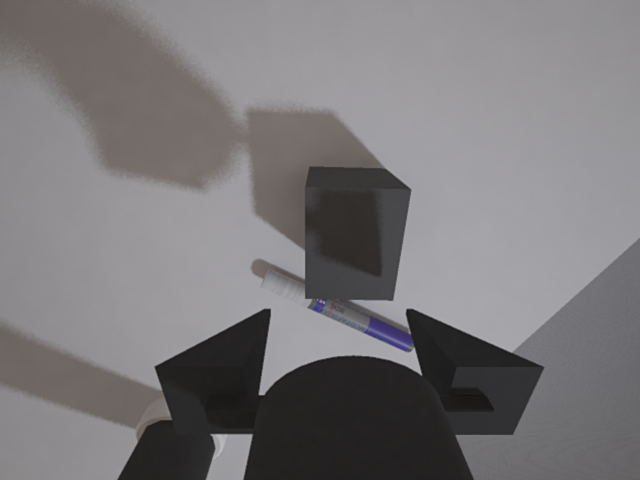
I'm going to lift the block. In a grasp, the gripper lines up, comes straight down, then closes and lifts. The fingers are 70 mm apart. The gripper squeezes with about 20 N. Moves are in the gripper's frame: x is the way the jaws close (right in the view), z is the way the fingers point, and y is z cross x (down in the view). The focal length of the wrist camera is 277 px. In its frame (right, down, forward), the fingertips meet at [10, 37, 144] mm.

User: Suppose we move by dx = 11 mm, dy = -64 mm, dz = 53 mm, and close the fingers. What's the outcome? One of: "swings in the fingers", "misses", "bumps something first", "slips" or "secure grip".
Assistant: secure grip

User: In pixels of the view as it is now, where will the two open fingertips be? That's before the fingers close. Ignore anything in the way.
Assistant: [295, 167] and [413, 167]

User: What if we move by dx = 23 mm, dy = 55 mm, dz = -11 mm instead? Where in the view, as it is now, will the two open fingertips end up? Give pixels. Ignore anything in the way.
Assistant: [315, 401] and [439, 401]

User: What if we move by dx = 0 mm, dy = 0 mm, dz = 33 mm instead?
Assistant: [279, 277] and [390, 277]

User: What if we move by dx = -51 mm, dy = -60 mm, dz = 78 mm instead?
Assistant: [208, 167] and [311, 167]
